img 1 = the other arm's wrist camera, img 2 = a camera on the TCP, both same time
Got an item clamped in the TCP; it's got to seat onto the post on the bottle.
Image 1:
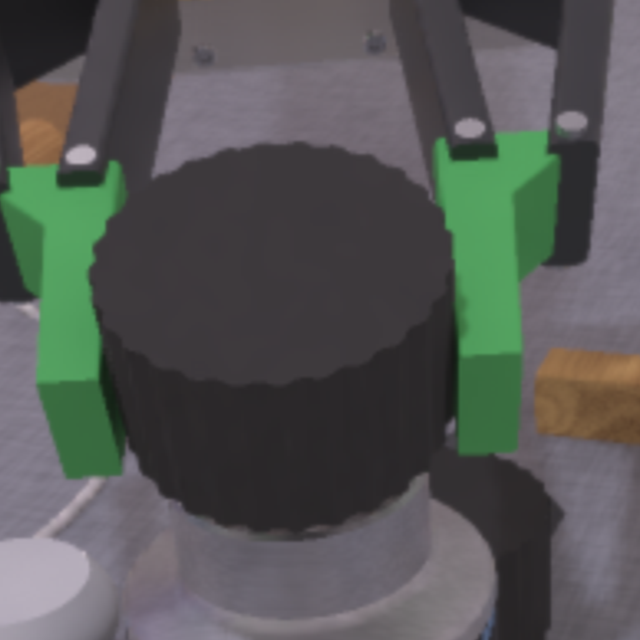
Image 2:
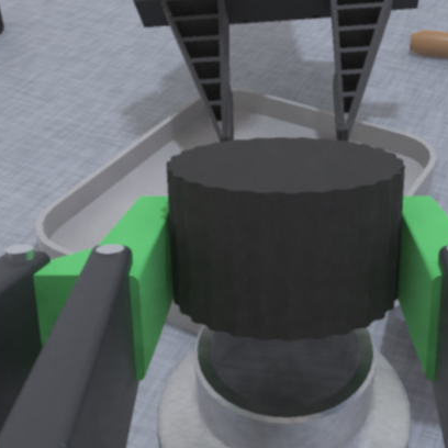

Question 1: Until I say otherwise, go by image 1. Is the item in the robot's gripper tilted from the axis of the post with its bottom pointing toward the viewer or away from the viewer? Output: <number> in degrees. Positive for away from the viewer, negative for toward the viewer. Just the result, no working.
+19

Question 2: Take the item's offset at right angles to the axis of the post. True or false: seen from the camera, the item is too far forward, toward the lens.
True
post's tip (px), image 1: (296, 467)
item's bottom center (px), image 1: (288, 405)
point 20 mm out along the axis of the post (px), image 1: (283, 348)
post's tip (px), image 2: (285, 347)
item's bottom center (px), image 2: (285, 290)
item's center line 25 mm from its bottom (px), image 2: (285, 177)
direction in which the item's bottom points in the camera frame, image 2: [0.00, 0.94, 0.34]
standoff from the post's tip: 12.9 mm
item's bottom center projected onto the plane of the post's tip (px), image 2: (284, 332)
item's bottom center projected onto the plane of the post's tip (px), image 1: (296, 481)
